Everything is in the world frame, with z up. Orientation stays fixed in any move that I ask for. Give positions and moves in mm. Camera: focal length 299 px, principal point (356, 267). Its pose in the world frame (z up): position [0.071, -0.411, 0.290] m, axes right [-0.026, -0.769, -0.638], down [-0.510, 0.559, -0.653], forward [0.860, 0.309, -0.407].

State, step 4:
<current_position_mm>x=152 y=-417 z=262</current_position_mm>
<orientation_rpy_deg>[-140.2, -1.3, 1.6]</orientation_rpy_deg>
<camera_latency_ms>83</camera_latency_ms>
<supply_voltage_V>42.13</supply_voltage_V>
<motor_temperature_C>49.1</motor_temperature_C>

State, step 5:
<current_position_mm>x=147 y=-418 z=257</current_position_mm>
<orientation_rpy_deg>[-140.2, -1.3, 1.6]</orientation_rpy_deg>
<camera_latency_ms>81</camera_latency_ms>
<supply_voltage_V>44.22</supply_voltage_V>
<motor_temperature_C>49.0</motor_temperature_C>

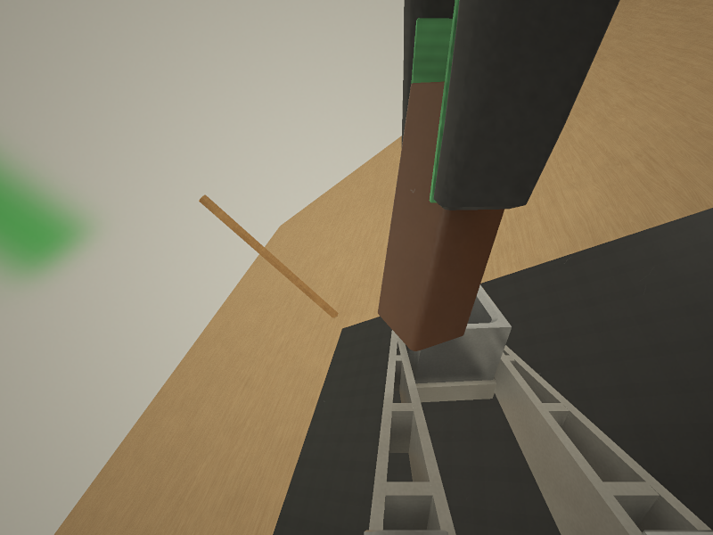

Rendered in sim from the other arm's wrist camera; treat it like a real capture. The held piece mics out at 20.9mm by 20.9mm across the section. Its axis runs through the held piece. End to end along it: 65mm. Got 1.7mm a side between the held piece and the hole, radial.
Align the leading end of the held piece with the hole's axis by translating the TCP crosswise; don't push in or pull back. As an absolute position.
x=169 y=-432 z=245

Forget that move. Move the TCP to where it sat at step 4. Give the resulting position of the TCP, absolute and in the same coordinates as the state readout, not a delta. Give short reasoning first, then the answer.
Now at x=147 y=-418 z=257
Move by x=5 y=1 z=5
x: 147 + 5 = 152
y: -418 + 1 = -417
z: 257 + 5 = 262
Answer: x=152 y=-417 z=262

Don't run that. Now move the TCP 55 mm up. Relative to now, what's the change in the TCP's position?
x=0 y=0 z=55
